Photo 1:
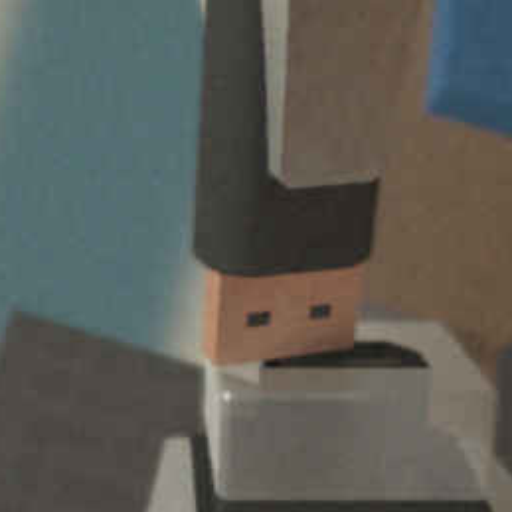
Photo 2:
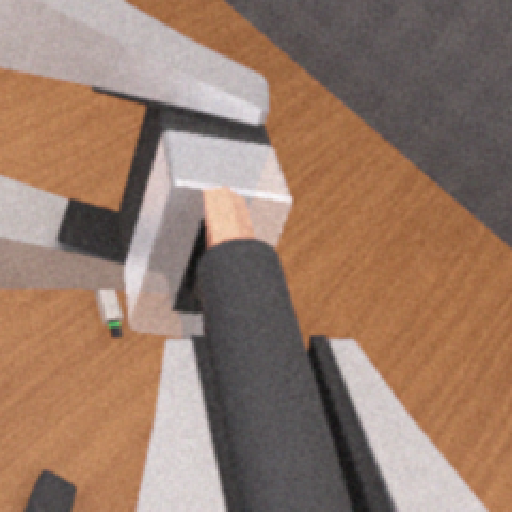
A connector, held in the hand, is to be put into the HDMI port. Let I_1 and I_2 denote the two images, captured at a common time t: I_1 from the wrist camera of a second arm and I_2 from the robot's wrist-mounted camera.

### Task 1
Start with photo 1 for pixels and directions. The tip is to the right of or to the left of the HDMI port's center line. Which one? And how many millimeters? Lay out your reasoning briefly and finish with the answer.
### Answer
Tip at [274, 347], HDMI port at [341, 354]
Gap along the axis ≈ 0.4 mm
Pushed straight in, it lands at [274, 351]
Its miss has a component of 67.3 px left
Scale that way ≈ 11.15 px/mm
Offset = 67.3 / 11.15 = 6.0 mm
Answer: 6.0 mm left
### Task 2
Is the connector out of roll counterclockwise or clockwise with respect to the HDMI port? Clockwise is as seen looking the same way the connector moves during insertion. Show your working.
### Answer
Across its tip, its midline runs from [204, 356] to [340, 338]
Matched to the HDMI port, that would run from [198, 344] to [349, 349]
So it's rolled about 18° counterclockwise
Answer: Counterclockwise
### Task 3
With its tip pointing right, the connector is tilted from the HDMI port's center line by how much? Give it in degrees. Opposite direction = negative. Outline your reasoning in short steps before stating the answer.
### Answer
Tip at [274, 347]
10 mm back along its center line: [282, 245]
If it were straight, that would be at [278, 245]
The difference has a component of 4.0 px right
At about 11.36 px/mm, that's 4.0 / 11.36 = 0.4 mm
Its back end leans asin(0.4 / 10) = 2° that way, so its tip points left
Answer: -2
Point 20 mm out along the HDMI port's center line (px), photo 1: [354, 143]
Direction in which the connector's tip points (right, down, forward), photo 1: [-0.04, 0.97, 0.23]
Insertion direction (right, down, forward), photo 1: [0.00, 0.97, 0.23]
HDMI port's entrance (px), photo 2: [207, 269]
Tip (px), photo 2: [226, 232]
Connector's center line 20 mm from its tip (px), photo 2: [259, 381]
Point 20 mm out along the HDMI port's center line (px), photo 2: [238, 415]
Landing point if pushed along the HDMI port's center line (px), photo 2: [226, 230]
